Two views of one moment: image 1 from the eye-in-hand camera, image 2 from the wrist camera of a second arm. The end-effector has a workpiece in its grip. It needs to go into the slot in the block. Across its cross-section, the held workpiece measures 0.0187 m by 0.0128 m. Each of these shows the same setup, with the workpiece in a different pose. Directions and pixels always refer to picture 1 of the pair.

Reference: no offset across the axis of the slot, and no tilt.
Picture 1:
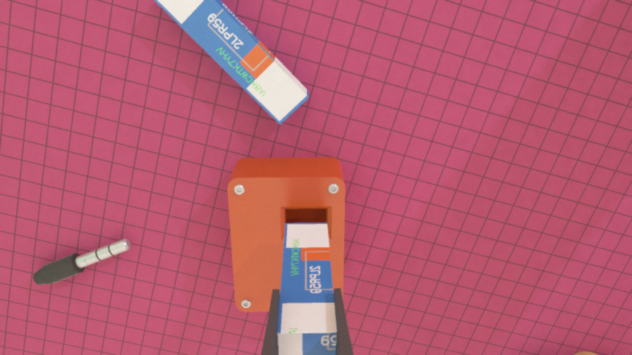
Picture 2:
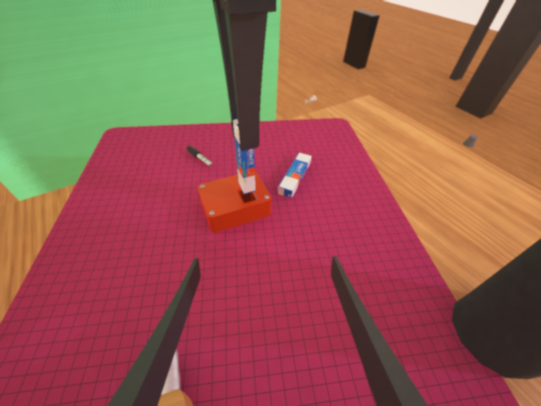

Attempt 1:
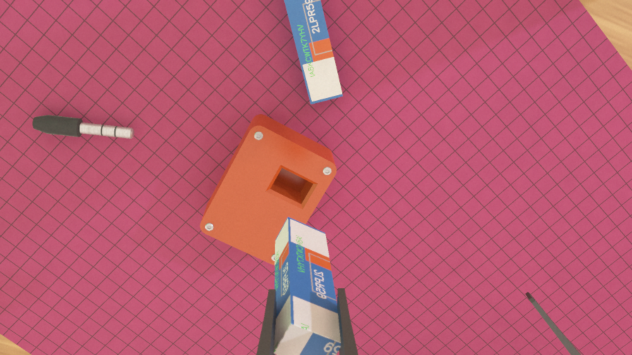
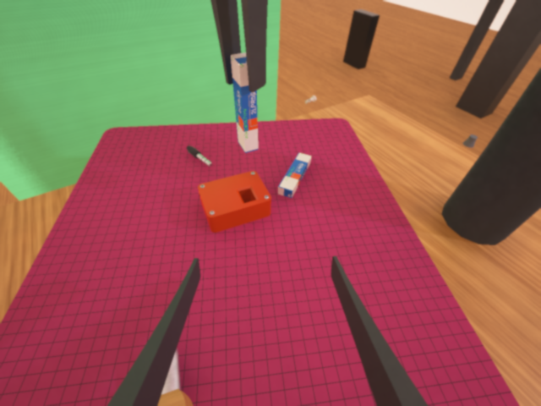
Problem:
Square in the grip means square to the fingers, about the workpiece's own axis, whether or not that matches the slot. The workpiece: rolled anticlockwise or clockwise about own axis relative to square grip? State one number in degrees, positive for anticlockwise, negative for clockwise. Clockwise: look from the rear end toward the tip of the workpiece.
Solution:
-27
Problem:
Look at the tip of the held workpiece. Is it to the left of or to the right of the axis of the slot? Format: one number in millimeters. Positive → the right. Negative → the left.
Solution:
3.1
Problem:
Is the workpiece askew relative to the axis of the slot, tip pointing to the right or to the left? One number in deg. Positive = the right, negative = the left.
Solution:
0
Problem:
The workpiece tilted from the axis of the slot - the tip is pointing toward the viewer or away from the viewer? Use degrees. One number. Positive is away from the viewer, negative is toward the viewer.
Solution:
-1
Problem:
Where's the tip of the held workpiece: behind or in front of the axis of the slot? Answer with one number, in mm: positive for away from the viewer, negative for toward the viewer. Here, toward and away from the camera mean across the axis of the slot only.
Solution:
-1.6
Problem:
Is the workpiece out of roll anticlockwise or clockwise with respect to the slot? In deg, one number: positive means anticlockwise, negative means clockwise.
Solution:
2
